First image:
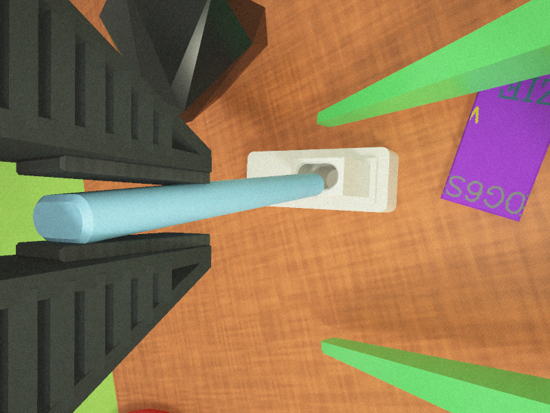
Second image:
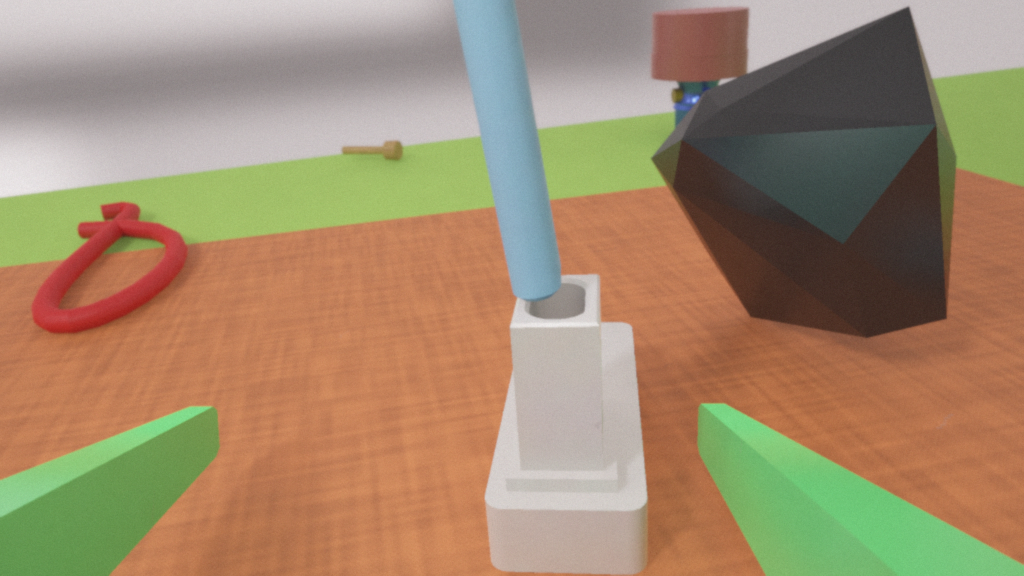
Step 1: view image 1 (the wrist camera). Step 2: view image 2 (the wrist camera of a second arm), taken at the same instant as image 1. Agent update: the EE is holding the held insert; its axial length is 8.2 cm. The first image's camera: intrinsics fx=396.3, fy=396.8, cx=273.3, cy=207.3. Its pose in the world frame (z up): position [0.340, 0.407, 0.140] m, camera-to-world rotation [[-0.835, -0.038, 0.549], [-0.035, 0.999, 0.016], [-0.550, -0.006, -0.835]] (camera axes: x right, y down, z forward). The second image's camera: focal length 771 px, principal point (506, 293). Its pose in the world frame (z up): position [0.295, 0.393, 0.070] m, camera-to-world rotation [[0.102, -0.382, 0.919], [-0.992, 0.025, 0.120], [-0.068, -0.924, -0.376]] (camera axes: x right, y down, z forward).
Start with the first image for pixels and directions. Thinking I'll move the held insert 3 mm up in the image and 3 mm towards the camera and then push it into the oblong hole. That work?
Not yet. Tilt the held insert's tail end 6 degrees up in the image and 4 degrees away from the camera, pivoting on its tip. Twist it 3 degrees clockwise, as seen from its tail end. Then make that move, and push it straight in.
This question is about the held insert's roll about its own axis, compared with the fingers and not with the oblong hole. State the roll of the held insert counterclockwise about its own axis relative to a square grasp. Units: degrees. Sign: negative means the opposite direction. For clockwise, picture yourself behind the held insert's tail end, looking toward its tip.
0
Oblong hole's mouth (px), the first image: (315, 175)
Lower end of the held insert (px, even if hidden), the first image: (305, 184)
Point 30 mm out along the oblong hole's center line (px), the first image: (261, 167)
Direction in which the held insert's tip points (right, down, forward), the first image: [0.50, -0.11, 0.86]
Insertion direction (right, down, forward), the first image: [0.55, 0.01, 0.84]
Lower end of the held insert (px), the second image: (538, 283)
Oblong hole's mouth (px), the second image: (557, 297)
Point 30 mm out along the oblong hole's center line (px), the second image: (547, 85)
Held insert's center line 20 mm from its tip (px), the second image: (513, 154)
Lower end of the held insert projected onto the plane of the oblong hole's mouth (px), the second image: (538, 289)
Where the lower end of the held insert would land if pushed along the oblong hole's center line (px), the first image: (307, 185)
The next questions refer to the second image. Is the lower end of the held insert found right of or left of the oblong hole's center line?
Left
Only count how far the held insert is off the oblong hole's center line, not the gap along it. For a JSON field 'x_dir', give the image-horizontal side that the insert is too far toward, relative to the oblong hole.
left
